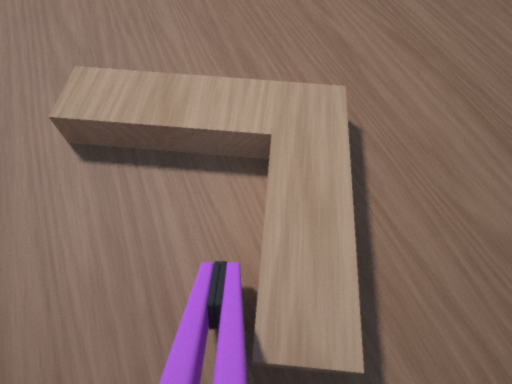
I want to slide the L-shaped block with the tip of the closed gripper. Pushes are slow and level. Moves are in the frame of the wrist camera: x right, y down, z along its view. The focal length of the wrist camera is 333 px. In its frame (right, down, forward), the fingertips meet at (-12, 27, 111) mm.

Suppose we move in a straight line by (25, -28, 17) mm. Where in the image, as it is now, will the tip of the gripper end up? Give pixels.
(290, 187)

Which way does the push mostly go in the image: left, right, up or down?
up

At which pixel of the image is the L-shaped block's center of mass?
(240, 158)

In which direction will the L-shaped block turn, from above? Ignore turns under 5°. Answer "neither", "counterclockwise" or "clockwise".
counterclockwise
